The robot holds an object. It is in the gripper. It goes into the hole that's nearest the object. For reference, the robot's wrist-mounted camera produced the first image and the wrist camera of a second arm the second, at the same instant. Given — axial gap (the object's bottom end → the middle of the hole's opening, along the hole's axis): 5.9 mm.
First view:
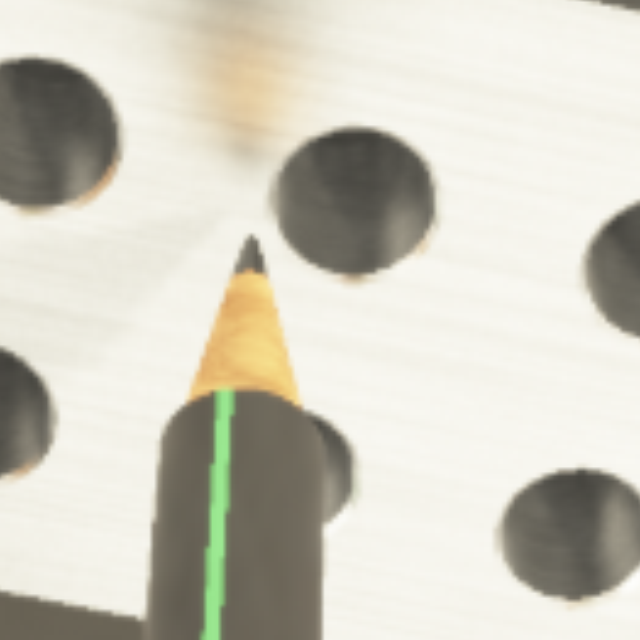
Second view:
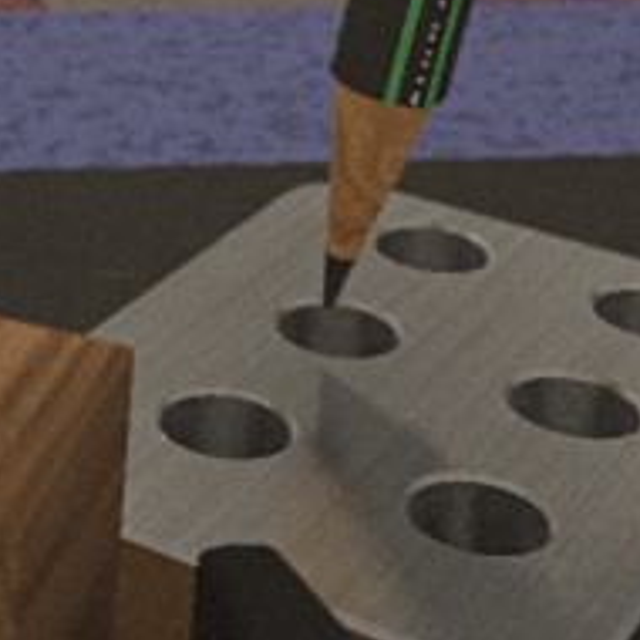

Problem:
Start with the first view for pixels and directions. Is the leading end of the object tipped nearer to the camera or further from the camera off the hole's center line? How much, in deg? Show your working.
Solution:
If it were straight, the object would be seen about 26° from end-on
It's seen about 35° from end-on
Its tail end leans 35 - 26 = 9° further from the camera, so its leading end points nearer to the camera
Final answer: 9 degrees nearer
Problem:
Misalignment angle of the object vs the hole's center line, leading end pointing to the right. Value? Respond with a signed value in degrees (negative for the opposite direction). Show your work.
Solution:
Leading end at [251, 241]
30 mm back along its center line: [239, 504]
If it were straight, that would be at [251, 449]
The difference has a component of 14.7 px to the left
At about 15.48 px/mm, that's 14.7 / 15.48 = 0.9 mm
Its tail end leans asin(0.9 / 30) = 2° that way, so its leading end points to the right
Final answer: +2
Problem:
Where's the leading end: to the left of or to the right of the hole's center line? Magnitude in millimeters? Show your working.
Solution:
Leading end at [251, 241], hole at [354, 206]
Gap along the axis ≈ 5.9 mm
Pushed straight in, it lands at [251, 206]
Its miss has a component of 103.0 px to the left
Scale that way ≈ 13.33 px/mm
Offset = 103.0 / 13.33 = 7.7 mm
Final answer: 7.7 mm left
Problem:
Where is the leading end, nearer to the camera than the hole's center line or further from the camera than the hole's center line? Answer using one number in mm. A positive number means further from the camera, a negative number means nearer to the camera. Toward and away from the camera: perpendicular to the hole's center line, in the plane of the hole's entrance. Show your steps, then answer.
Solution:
The first view: leading end at [251, 241], hole at [354, 206]
The second view: leading end at [327, 305], hole at [337, 326]
Let g be the gap along the axis, d the offset away from the first view's camera, and s the offset to the right in the first view
s ≈ -7.7 mm
In the first view it looks 2.0 mm out along the axis: 0.43 g + 0.9 d + 0.04 s = 2.0
In the second view it looks 1.9 mm out along the axis: 0.9 g - 0.05 d + 0.44 s = 1.9
Solving: g = 5.9 mm, d = -0.2 mm
Final answer: -0.2
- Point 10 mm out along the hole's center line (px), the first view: [358, 266]
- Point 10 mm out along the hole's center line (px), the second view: [346, 236]
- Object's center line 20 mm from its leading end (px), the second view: [376, 124]
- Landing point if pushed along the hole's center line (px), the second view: [322, 359]
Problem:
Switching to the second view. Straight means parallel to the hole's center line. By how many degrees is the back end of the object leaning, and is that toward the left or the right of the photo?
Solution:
8°, toward the right.
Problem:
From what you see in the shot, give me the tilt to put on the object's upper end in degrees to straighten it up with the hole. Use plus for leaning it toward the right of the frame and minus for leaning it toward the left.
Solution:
-8°
